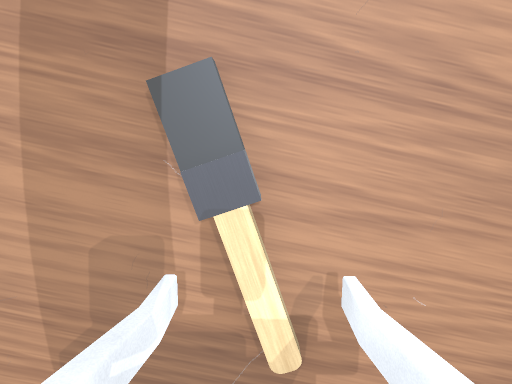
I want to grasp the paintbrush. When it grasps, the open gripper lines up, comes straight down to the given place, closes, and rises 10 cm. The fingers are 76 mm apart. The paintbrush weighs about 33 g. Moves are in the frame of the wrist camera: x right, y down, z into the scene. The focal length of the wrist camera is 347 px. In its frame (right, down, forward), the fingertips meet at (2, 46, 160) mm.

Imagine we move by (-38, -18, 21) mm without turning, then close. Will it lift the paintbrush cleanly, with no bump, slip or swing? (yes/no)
no
